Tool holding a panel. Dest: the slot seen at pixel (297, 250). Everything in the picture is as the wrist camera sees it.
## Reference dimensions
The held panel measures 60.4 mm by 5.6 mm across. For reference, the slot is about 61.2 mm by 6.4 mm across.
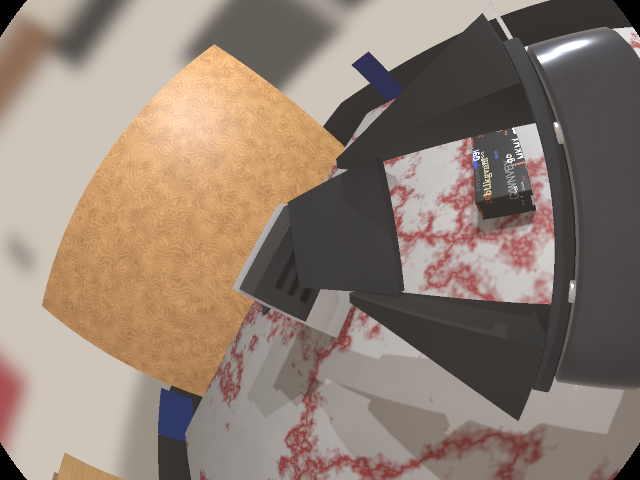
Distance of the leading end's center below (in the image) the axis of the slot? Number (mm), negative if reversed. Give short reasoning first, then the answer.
Leading end at (296, 244), slot at (297, 250)
Gap along the axis ≈ 3.2 mm
Pushed straight in, it lands at (294, 244)
Its miss has a component of 6.8 px up in the image
Scale that way ≈ 1.4 px/mm
Offset = 6.8 / 1.4 = 4.9 mm
Answer: -4.9

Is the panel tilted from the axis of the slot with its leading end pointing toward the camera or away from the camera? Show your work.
If it were straight, the panel would be seen about 28° from end-on
It's seen about 30° from end-on
Its rear end leans 30 - 28 = 2° away from the camera, so its leading end points toward the camera
Answer: Toward

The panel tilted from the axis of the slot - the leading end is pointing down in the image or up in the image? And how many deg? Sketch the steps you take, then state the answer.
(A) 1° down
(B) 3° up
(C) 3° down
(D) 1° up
Leading end at (296, 244)
50 mm back along its center line: (343, 233)
If it were straight, that would be at (340, 239)
The difference has a component of 5.6 px up in the image
At about 1.9 px/mm, that's 5.6 / 1.9 = 2.9 mm
Its rear end leans asin(2.9 / 50) = 3° that way, so its leading end points down in the image
Answer: C

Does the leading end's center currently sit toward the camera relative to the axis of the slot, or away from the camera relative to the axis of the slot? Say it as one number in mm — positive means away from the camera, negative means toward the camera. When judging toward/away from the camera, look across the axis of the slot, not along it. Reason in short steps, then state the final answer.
Leading end at (296, 244), slot at (297, 250)
Gap along the axis ≈ 3.2 mm
Pushed straight in, it lands at (294, 244)
Its miss has a component of 2.6 px toward the camera
Scale that way ≈ 1.24 px/mm
Offset = 2.6 / 1.24 = 2.1 mm
Answer: -2.1

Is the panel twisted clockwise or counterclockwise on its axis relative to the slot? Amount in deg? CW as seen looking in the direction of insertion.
Counterclockwise, 37°

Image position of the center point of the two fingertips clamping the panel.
(351, 229)

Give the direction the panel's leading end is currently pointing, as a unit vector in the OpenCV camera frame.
[-0.57, 0.12, 0.81]

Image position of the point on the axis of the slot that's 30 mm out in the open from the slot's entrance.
(320, 249)

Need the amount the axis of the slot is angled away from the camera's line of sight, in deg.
28°
